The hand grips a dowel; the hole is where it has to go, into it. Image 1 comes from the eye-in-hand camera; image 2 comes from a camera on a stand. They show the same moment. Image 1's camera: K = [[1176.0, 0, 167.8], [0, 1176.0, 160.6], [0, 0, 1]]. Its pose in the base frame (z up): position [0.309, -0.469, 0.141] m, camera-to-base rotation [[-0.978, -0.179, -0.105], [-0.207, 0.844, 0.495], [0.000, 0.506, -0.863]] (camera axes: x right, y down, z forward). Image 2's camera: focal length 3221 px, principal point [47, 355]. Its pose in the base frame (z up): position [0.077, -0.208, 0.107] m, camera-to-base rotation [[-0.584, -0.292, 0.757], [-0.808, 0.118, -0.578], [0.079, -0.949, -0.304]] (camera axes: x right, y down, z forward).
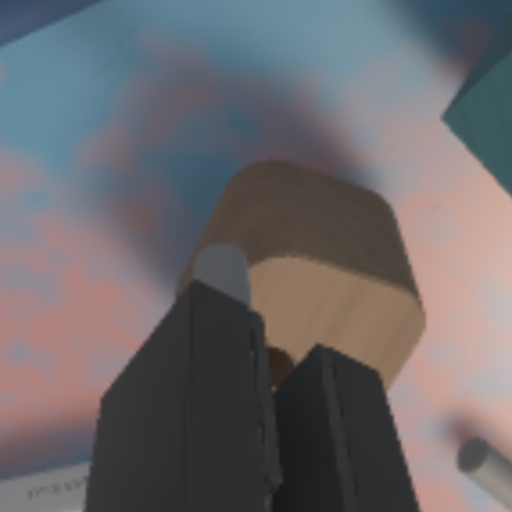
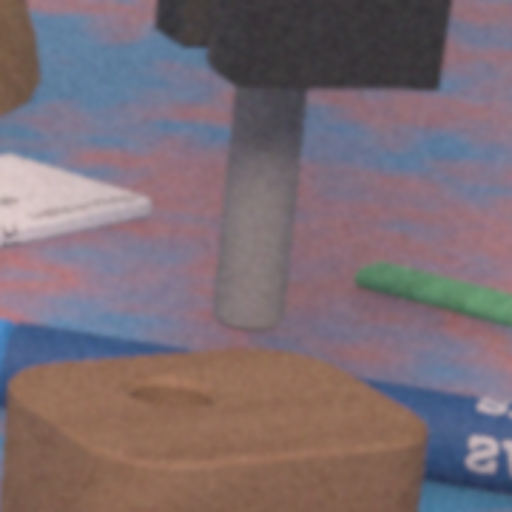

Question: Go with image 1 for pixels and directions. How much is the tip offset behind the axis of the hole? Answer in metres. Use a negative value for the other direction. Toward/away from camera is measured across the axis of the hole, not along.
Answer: -0.0186
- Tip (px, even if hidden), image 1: [221, 262]
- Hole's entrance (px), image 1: [267, 370]
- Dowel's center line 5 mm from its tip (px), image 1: [223, 287]
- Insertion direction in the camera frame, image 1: [0.00, -0.51, 0.86]
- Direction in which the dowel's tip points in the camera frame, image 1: [0.00, -0.51, 0.86]
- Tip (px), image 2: [247, 321]
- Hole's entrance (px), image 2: [171, 391]
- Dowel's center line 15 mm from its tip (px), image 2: [264, 159]
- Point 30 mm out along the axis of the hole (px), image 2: [205, 42]
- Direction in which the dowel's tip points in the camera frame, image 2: [-0.08, 0.95, 0.30]
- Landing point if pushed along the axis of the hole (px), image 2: [246, 334]
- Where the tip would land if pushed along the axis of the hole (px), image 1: [221, 256]
